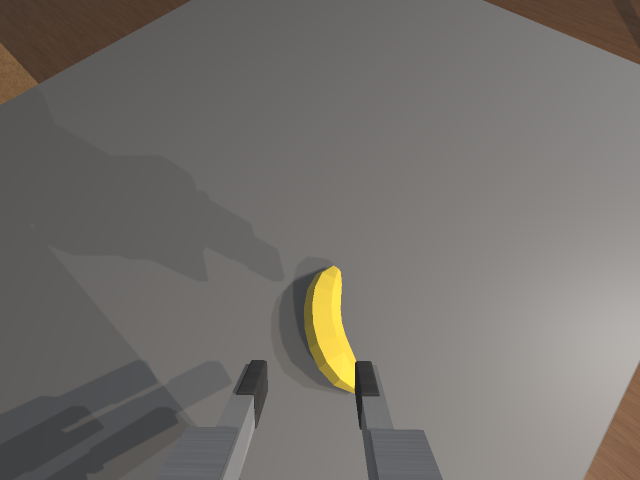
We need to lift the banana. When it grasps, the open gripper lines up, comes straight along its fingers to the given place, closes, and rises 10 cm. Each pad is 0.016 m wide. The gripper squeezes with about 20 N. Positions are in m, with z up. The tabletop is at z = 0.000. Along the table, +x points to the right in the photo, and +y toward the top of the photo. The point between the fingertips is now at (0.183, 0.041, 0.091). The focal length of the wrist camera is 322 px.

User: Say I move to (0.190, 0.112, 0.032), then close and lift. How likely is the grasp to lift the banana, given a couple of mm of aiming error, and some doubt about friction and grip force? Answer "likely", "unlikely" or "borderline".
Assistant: borderline

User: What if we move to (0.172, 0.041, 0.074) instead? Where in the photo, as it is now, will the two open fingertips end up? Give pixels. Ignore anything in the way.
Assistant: (255, 377) and (334, 378)

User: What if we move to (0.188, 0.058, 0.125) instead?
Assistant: (268, 331) and (368, 332)

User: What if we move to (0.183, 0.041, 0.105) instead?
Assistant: (263, 374) and (356, 375)

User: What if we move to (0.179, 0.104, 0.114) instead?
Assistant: (261, 255) and (345, 255)

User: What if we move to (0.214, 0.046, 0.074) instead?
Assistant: (324, 367) and (404, 367)

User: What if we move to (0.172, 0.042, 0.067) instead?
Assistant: (257, 375) and (334, 375)

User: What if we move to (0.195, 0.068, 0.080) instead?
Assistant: (292, 329) and (370, 329)
